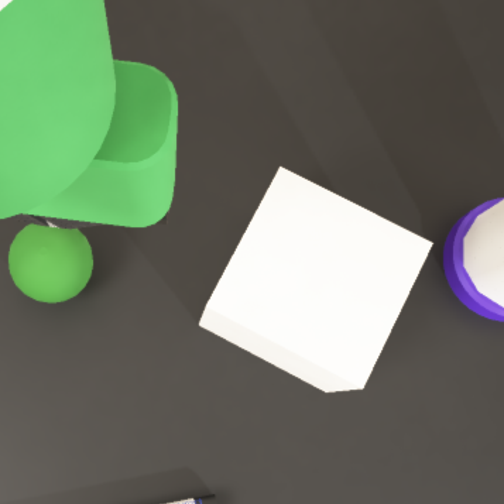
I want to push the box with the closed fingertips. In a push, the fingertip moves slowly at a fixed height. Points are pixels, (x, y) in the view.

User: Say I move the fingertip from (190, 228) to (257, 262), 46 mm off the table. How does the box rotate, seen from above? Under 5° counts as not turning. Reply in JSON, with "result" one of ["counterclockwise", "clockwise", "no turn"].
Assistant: {"result": "no turn"}
